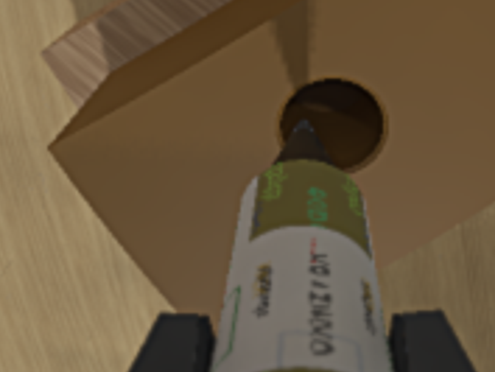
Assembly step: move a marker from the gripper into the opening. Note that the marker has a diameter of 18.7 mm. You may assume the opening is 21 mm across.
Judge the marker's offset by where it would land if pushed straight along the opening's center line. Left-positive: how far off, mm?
5.6 mm
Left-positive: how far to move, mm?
-5.6 mm
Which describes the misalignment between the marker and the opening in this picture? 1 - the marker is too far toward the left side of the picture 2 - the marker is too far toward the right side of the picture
1
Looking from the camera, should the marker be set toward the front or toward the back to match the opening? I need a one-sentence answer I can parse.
It should be set toward the back.
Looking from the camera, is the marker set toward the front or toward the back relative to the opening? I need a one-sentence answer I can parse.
It is set toward the front.
